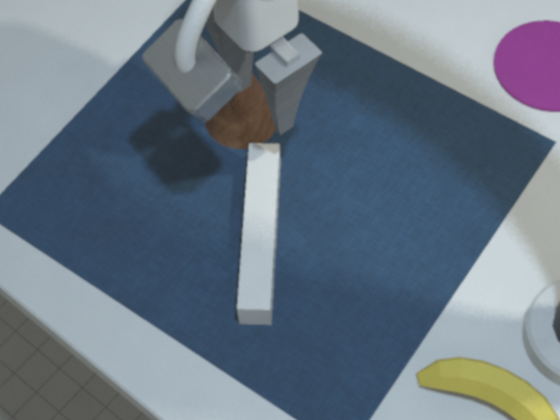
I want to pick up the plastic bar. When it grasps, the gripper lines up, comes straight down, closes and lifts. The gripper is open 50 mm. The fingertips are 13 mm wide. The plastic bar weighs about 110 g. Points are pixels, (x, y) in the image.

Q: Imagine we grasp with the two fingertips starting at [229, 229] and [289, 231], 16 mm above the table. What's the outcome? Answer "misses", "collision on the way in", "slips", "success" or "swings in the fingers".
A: success
